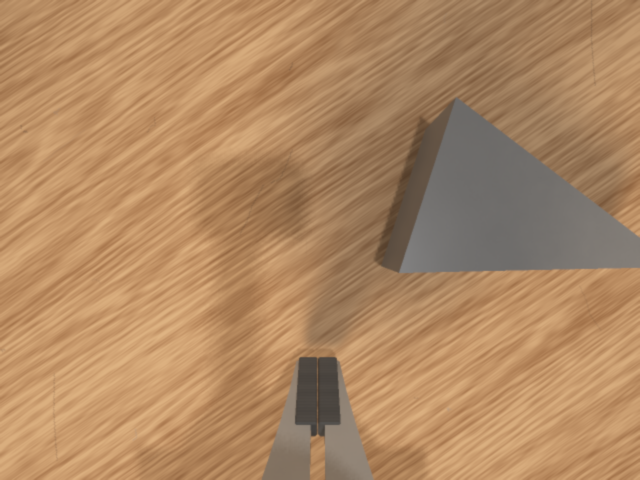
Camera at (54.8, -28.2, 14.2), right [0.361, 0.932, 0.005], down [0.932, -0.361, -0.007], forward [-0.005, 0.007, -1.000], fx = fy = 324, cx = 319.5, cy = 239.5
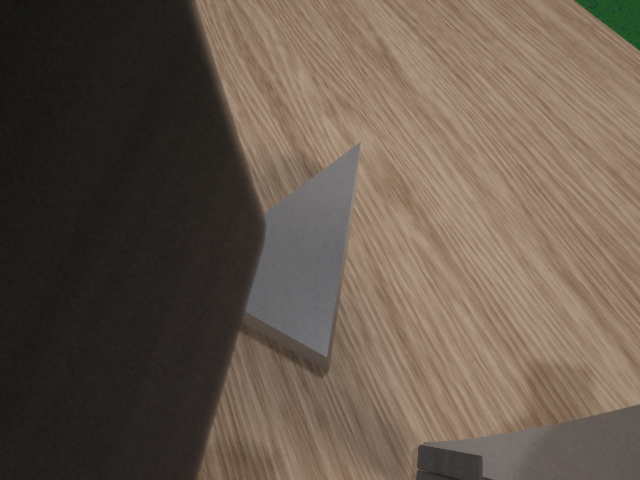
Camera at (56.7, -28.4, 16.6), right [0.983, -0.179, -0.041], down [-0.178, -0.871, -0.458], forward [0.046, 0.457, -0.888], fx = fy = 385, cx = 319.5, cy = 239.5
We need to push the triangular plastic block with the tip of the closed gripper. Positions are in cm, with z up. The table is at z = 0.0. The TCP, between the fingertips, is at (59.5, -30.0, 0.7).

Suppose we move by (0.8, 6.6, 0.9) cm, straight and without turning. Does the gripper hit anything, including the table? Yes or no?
No

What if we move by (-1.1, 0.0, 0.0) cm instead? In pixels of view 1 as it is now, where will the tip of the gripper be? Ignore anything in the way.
(308, 337)

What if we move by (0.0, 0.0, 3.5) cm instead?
(317, 404)
